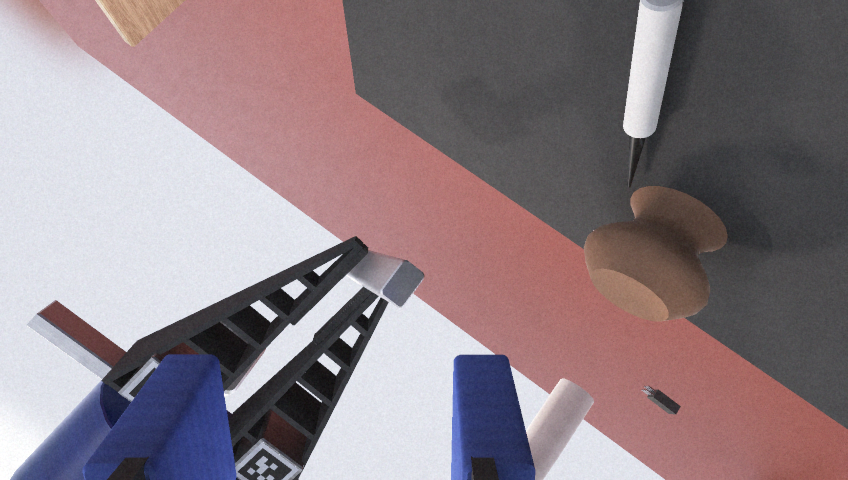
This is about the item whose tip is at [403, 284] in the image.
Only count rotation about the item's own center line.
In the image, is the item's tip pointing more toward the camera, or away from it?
toward
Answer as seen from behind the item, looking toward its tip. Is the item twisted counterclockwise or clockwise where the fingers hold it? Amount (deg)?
clockwise, 4°
